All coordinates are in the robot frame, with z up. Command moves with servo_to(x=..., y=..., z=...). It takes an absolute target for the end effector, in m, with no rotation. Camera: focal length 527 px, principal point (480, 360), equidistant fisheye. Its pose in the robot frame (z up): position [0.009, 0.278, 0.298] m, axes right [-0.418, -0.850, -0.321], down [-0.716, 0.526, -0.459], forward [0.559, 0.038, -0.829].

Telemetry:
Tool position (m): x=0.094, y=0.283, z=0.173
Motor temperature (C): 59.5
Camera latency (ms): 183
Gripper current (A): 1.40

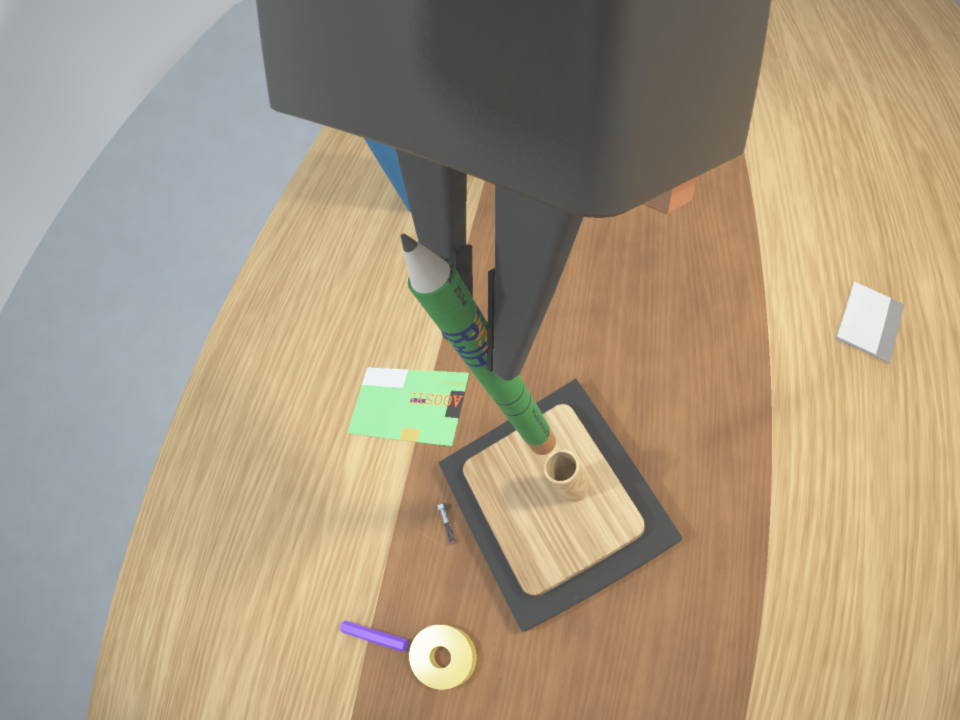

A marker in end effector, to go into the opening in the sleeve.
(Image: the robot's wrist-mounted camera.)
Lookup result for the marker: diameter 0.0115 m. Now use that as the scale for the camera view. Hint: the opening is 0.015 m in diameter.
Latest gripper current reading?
1.40 A
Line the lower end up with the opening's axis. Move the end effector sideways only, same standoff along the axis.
servo_to(x=0.094, y=0.282, z=0.173)
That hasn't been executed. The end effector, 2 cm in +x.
servo_to(x=0.114, y=0.283, z=0.173)
